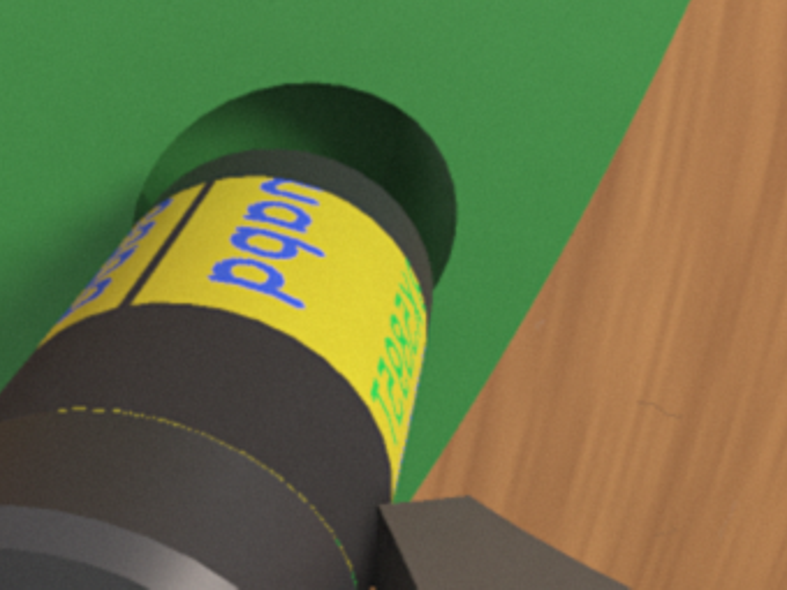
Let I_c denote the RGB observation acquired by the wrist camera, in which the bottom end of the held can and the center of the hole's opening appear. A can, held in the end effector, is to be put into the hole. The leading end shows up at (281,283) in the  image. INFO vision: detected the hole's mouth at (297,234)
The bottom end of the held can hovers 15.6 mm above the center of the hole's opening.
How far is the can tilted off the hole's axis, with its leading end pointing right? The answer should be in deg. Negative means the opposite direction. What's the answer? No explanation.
16.6
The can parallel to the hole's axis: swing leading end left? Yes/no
yes
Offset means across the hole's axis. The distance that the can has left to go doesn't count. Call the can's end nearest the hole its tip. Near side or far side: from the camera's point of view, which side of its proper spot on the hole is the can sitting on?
Near side
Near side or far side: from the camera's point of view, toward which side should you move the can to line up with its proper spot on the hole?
Far side
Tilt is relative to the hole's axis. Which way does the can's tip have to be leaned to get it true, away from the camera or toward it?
Toward
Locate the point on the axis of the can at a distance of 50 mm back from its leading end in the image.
(159,534)
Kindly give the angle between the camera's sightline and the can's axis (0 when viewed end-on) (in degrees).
27.5 degrees
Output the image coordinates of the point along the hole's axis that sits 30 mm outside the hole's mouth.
(335,355)
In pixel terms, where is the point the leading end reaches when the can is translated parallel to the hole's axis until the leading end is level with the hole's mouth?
(265,225)
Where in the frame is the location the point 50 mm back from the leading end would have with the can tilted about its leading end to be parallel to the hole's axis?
(355,560)
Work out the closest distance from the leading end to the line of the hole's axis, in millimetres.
4.2 mm
